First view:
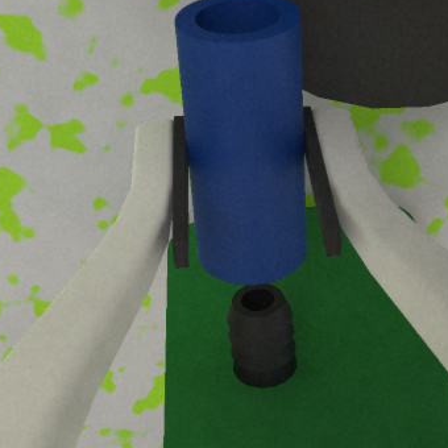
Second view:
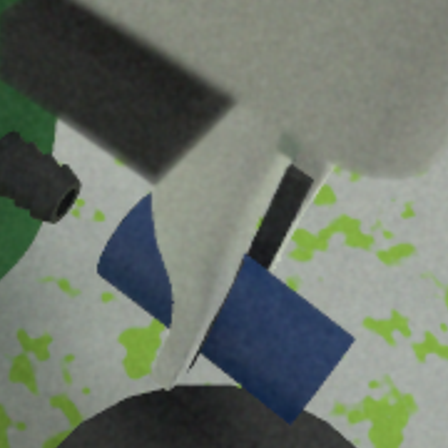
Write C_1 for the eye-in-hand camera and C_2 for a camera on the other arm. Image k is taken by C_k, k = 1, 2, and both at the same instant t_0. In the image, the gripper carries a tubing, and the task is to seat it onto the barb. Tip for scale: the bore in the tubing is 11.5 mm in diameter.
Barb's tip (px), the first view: [257, 299]
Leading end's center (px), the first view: [252, 251]
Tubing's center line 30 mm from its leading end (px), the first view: [241, 79]
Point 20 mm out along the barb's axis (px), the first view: [246, 199]
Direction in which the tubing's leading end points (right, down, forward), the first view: [0.06, 0.86, 0.50]
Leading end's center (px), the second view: [128, 232]
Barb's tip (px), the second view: [66, 202]
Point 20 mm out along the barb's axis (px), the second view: [162, 269]
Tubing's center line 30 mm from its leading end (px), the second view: [276, 344]
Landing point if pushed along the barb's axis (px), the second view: [68, 191]
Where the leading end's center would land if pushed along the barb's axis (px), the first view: [258, 312]

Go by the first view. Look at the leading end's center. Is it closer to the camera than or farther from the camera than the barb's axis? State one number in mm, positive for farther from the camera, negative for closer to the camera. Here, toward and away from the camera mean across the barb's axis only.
-3.1

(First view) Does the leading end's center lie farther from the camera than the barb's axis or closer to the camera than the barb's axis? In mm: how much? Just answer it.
Closer, 3.1 mm

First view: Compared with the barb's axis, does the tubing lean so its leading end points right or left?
Left

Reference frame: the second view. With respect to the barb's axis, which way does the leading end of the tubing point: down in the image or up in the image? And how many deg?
Up, 2°
